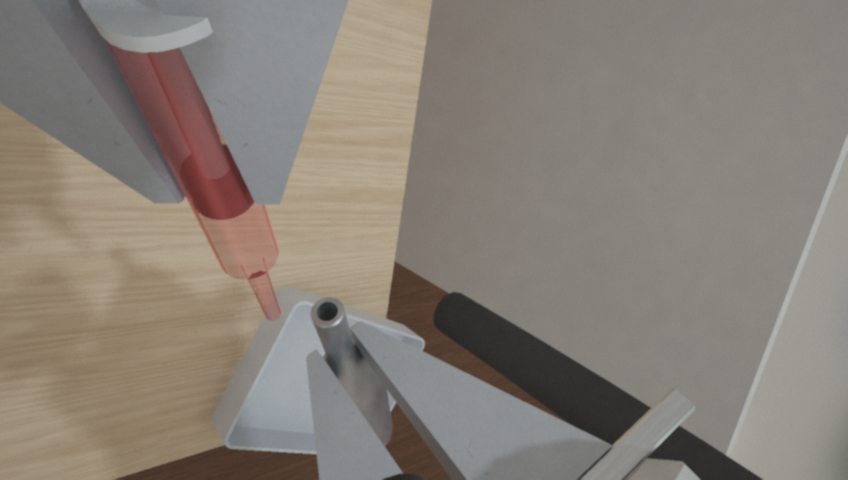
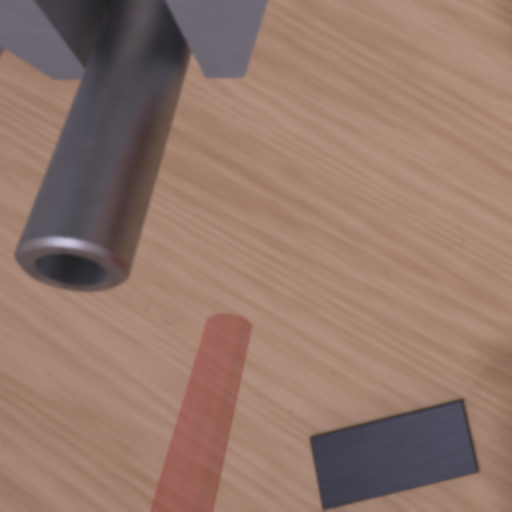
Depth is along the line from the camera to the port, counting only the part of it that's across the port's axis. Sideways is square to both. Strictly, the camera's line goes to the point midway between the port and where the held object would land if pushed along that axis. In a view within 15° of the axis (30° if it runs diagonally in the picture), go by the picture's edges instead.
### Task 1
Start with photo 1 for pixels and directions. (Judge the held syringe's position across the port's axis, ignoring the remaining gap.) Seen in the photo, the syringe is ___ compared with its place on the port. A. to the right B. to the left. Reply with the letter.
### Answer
B
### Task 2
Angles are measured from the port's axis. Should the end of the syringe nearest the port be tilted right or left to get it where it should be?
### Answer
right
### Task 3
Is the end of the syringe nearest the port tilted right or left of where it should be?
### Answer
left
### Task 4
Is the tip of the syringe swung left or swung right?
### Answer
It's swung left.
